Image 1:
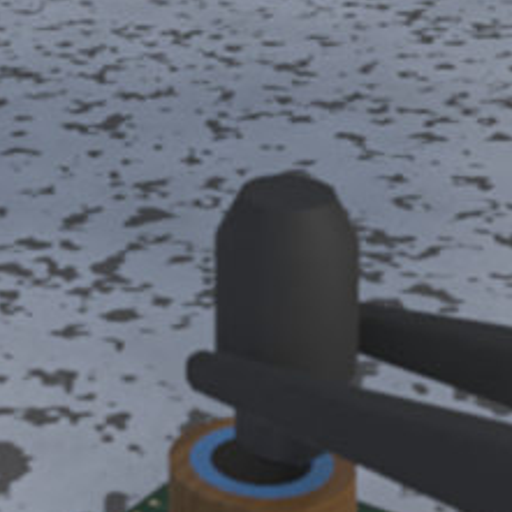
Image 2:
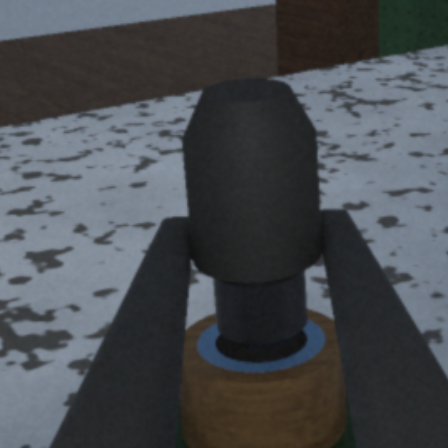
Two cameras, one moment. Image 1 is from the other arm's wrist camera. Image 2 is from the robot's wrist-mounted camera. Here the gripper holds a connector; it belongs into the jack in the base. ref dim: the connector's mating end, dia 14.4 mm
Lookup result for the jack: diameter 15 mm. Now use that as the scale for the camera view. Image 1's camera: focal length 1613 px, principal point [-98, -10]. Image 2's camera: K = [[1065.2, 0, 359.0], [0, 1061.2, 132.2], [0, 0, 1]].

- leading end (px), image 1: [283, 447]
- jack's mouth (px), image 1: [261, 460]
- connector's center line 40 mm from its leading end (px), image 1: [287, 195]
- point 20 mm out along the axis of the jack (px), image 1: [260, 336]
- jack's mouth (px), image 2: [261, 340]
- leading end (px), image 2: [263, 333]
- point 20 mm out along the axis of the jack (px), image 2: [256, 226]
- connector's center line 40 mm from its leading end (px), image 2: [246, 93]
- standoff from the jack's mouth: 3.1 mm
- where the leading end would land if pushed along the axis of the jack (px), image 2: [264, 350]
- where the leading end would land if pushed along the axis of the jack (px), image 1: [283, 466]
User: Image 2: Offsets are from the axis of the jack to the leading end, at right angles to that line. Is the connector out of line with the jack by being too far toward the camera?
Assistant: Yes
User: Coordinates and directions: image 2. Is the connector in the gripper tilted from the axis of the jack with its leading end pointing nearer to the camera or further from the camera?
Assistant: further
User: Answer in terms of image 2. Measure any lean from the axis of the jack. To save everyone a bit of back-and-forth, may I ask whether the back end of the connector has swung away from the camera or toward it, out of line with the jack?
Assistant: Toward
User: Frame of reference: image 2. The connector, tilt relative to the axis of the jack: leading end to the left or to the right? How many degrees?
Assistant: right, 1°
